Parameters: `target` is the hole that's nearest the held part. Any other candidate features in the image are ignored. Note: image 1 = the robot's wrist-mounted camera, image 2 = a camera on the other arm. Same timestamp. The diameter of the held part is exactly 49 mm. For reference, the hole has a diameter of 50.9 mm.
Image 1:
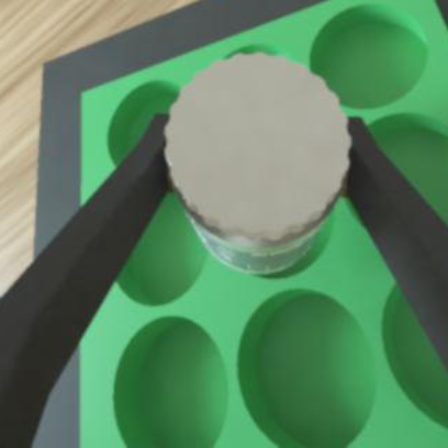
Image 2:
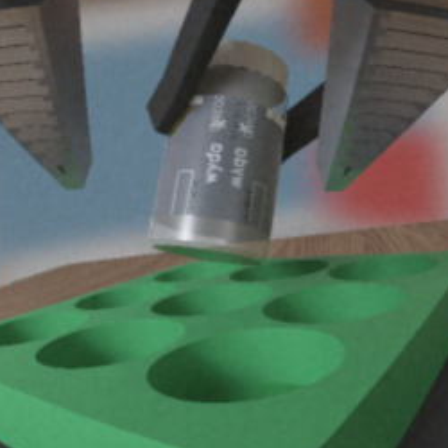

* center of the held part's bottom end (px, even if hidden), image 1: (256, 204)
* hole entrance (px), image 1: (273, 211)
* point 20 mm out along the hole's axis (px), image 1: (254, 200)
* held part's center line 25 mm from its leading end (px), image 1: (256, 190)
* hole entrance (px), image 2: (211, 298)
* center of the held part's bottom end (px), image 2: (206, 255)
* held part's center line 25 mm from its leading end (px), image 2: (216, 195)
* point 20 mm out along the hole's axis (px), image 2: (204, 250)
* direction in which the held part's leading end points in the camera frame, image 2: [-0.15, 0.98, -0.10]
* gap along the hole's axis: 18.1 mm
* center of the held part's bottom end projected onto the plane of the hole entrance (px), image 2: (213, 298)
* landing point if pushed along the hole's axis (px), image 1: (273, 214)

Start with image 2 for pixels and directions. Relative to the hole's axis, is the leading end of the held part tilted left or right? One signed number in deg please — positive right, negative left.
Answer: -18

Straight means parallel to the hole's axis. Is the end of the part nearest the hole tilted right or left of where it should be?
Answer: left

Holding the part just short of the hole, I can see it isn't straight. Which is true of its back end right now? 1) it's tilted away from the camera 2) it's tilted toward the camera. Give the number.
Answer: 1

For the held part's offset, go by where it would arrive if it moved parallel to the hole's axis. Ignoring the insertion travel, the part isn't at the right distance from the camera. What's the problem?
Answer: It's too close to the camera.

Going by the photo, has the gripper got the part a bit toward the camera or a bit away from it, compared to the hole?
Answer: A bit toward the camera, 0.9 mm.
